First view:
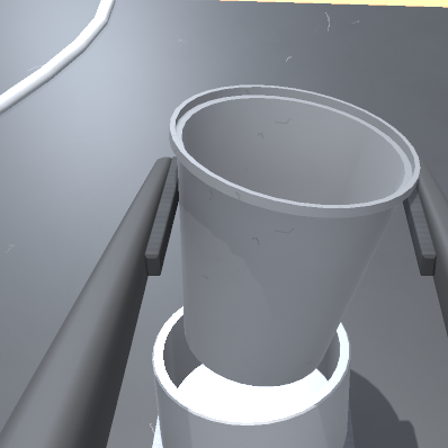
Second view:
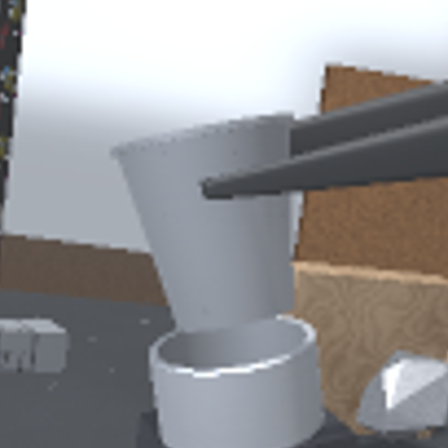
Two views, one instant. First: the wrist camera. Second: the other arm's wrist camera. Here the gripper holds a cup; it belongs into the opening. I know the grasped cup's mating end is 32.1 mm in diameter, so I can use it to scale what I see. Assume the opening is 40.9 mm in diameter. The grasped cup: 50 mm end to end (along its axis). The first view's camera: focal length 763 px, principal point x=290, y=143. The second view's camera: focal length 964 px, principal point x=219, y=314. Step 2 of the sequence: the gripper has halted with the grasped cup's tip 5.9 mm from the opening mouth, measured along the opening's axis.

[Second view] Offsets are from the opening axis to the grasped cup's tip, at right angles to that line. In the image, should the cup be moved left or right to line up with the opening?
Left
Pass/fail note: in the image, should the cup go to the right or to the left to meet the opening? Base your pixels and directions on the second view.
To the left
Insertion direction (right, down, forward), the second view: [0.12, 0.95, 0.29]
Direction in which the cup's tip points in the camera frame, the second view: [0.19, 0.97, 0.12]
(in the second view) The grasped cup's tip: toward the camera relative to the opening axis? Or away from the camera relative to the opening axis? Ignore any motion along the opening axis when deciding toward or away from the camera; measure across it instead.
Away
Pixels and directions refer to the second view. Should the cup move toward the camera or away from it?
toward
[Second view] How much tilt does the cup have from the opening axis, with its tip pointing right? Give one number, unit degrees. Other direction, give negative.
3
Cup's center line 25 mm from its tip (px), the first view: x=274, y=242
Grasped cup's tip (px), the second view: x=236, y=317
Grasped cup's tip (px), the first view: x=255, y=333
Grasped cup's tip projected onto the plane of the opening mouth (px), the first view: x=256, y=352
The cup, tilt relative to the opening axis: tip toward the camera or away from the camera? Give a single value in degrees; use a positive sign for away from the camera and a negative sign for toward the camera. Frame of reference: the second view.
-10
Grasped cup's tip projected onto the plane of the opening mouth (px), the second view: x=238, y=338
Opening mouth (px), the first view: x=252, y=345
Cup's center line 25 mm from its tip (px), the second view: x=219, y=226
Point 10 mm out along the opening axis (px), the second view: x=227, y=305
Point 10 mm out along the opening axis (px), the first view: x=251, y=312
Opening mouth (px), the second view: x=231, y=341
